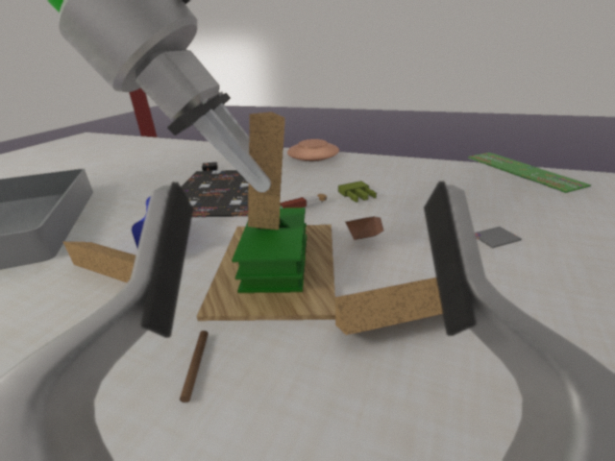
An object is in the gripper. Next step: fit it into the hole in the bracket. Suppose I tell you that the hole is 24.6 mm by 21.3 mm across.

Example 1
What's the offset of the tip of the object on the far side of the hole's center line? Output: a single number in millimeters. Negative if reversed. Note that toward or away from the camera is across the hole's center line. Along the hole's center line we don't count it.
-5

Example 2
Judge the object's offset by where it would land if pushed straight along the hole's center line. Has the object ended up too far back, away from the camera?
No

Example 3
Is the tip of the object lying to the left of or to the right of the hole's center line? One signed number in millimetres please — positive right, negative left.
-8

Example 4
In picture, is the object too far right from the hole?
No

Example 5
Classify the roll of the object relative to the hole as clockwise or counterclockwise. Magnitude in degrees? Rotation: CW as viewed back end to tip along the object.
0°

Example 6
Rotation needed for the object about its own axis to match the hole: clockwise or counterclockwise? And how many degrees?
0°

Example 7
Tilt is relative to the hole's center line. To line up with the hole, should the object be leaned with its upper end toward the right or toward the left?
Its upper end should be leaned toward the left.

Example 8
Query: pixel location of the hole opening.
(274, 223)

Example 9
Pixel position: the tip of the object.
(264, 224)

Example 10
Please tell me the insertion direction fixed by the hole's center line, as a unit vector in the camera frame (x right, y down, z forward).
[0.04, 0.87, 0.49]

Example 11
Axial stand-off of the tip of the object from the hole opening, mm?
3 mm

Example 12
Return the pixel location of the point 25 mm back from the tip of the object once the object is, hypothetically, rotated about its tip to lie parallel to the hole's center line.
(261, 194)

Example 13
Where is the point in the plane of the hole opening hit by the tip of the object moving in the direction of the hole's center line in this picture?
(265, 227)

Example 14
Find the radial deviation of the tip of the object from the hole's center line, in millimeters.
9
